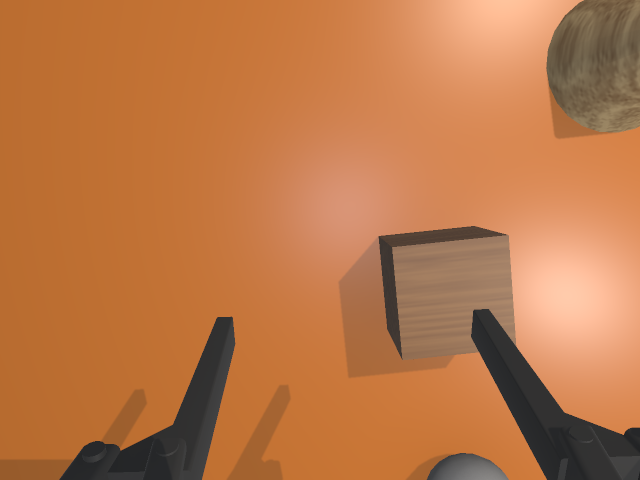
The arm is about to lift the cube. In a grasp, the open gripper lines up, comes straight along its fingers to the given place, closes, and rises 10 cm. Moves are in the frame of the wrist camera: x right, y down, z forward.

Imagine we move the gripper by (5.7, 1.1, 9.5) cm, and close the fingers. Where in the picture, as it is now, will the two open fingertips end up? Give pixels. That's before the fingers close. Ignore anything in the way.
(380, 320) and (532, 316)

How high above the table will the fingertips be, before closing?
6.9 cm

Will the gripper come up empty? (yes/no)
yes

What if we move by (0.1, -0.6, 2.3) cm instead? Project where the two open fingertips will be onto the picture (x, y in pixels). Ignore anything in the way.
(246, 302) and (456, 295)

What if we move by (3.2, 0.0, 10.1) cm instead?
(329, 296) and (478, 292)

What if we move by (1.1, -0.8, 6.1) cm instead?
(282, 287) and (457, 282)

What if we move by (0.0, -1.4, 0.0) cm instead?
(234, 287) and (472, 280)
